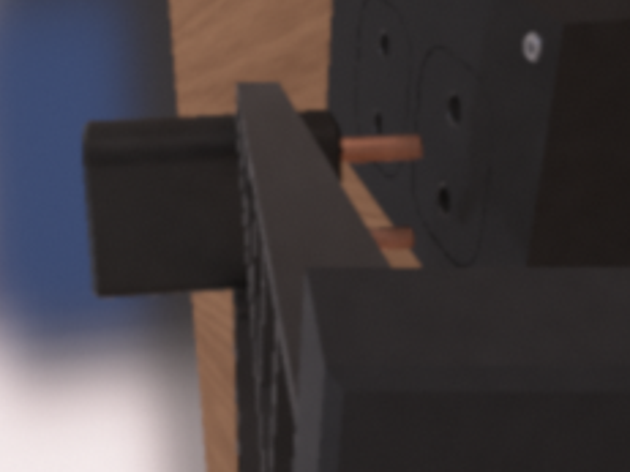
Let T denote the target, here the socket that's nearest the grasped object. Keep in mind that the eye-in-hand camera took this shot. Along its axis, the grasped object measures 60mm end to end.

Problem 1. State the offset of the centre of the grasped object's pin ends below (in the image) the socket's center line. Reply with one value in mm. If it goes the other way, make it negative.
6
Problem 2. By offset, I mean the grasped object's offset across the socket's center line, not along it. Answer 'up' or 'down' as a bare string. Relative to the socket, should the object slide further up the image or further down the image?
up
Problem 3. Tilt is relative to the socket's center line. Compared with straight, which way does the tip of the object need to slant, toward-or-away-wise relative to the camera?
Away from the camera
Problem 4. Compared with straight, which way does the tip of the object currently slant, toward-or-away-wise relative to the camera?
Toward the camera
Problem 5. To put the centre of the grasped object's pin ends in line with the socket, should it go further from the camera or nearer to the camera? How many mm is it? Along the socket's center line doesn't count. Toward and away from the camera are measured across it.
further, 1 mm
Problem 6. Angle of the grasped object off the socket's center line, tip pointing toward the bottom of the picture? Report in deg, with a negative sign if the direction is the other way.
2
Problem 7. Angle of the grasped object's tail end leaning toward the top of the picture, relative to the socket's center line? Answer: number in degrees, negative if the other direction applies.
2
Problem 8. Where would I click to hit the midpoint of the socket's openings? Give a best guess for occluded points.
(448, 155)
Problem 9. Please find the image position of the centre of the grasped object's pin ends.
(415, 192)
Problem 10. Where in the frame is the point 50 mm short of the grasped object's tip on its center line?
(143, 207)
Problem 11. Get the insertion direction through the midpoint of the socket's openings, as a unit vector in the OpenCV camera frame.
[0.99, -0.07, 0.16]
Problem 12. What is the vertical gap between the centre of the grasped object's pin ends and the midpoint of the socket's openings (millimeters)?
8 mm
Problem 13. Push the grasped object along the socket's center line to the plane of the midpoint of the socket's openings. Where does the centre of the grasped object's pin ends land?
(454, 189)
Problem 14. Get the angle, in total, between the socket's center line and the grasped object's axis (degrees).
6 degrees
